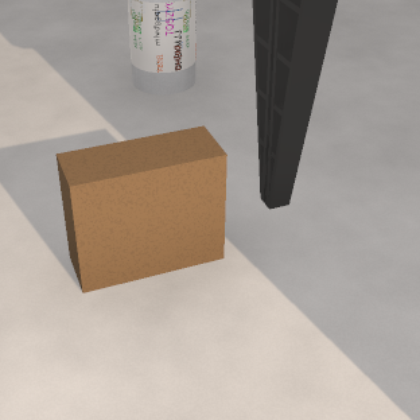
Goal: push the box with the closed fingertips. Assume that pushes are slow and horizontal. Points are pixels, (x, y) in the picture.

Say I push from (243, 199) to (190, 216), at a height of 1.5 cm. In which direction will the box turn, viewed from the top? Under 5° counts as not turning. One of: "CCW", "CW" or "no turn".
no turn
